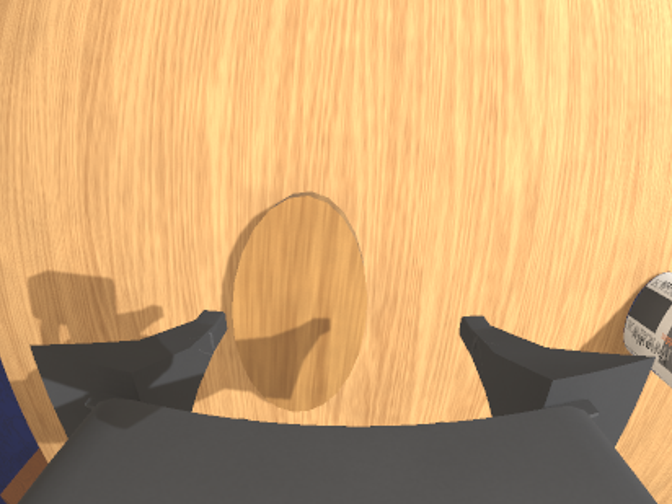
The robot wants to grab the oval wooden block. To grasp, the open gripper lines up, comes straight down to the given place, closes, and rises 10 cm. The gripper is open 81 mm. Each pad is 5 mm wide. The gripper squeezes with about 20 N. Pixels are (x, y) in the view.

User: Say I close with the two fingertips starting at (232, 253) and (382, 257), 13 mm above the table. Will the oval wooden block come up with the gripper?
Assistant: Yes.
